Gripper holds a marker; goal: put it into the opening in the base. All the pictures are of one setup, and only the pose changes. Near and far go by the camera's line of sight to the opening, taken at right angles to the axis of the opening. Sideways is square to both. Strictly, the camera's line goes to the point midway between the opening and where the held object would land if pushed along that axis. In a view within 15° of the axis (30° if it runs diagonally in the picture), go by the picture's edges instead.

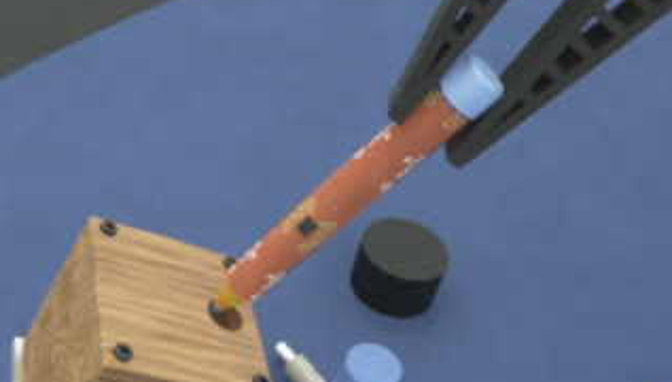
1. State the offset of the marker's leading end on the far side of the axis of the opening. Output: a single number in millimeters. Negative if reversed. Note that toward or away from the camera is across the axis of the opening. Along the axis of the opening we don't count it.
-4.1

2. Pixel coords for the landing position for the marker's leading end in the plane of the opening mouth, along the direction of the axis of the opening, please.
(210, 313)

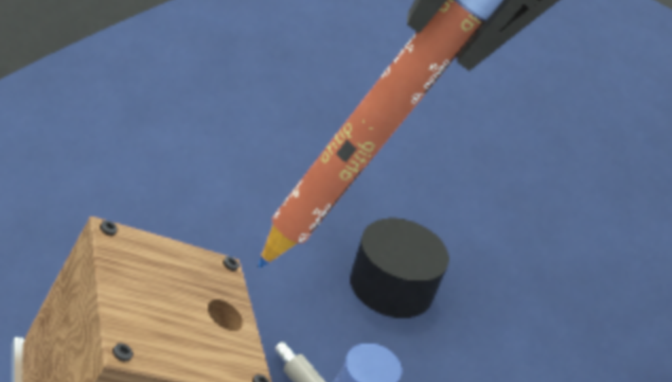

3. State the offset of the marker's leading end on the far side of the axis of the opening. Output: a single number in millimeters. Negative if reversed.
9.5

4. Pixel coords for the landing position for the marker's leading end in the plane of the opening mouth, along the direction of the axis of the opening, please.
(233, 299)

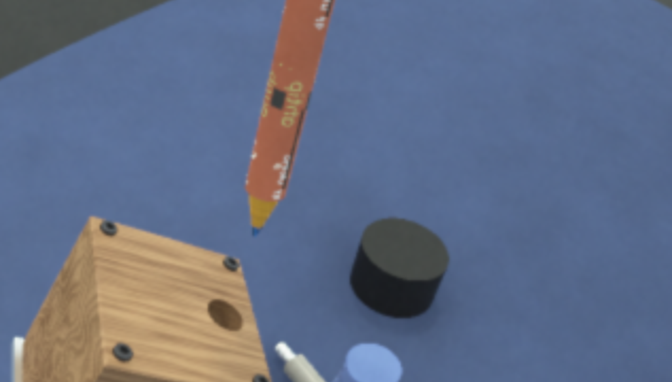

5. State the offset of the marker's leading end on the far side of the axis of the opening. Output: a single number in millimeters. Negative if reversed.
12.9

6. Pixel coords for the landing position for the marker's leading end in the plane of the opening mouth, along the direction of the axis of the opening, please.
(219, 282)

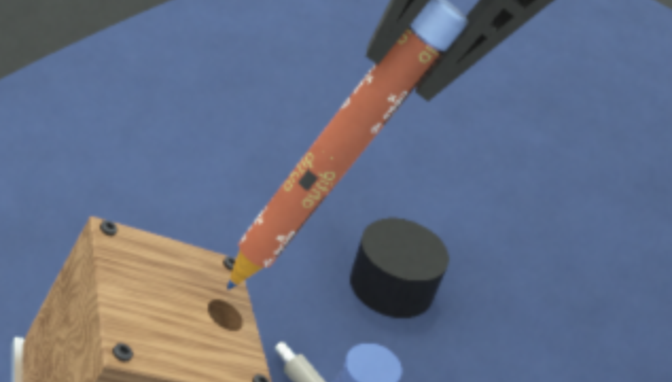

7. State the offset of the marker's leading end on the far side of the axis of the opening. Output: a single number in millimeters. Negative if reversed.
8.5

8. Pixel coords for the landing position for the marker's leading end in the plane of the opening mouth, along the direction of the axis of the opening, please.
(223, 294)

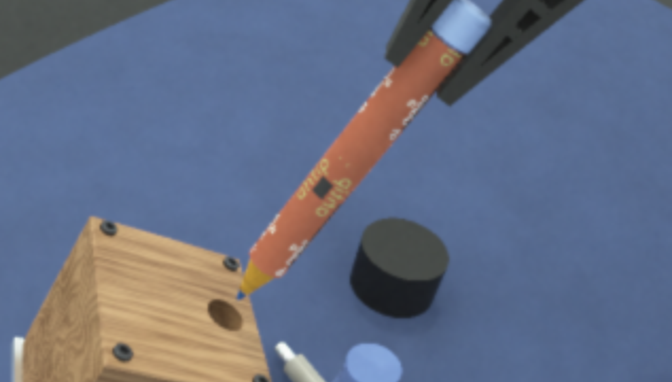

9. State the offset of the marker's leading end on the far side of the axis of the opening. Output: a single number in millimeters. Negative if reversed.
0.0

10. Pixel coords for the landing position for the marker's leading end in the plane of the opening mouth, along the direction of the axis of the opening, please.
(225, 315)

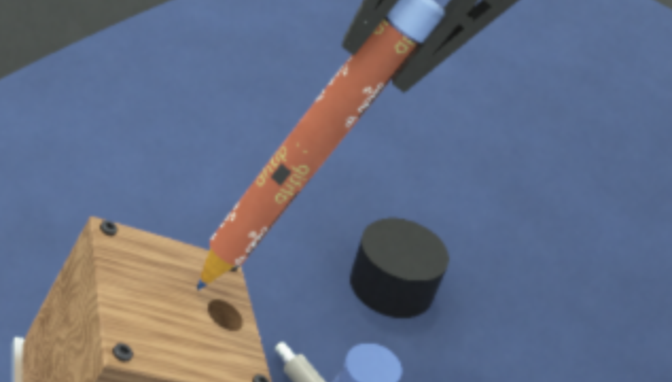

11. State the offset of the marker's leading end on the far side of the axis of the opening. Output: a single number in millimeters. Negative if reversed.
0.5

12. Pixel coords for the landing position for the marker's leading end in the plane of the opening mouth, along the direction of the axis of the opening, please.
(196, 291)

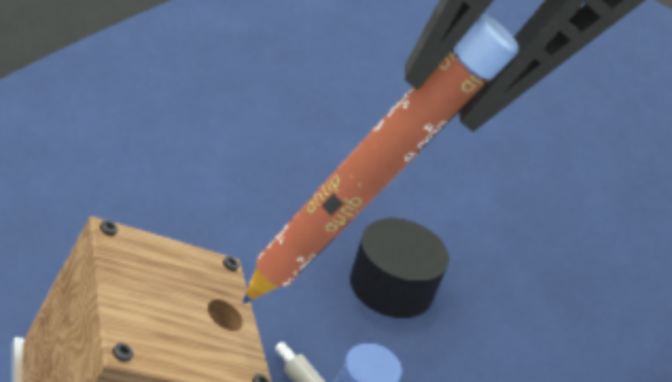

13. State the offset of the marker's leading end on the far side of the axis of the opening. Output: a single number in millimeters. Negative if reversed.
-1.9

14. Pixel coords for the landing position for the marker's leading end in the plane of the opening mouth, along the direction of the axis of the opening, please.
(228, 321)

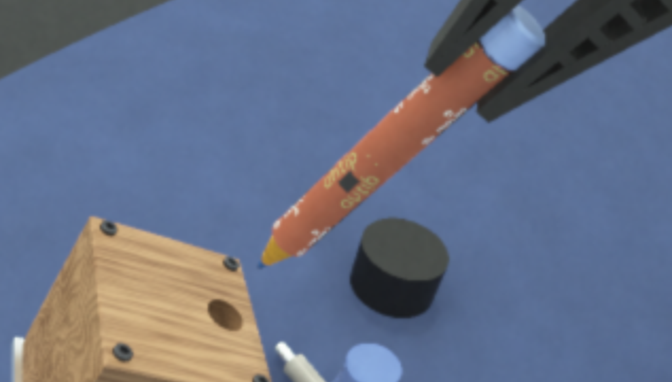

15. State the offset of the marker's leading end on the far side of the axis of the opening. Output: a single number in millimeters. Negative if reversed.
5.2

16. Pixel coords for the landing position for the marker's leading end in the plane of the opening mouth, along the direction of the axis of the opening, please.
(228, 305)
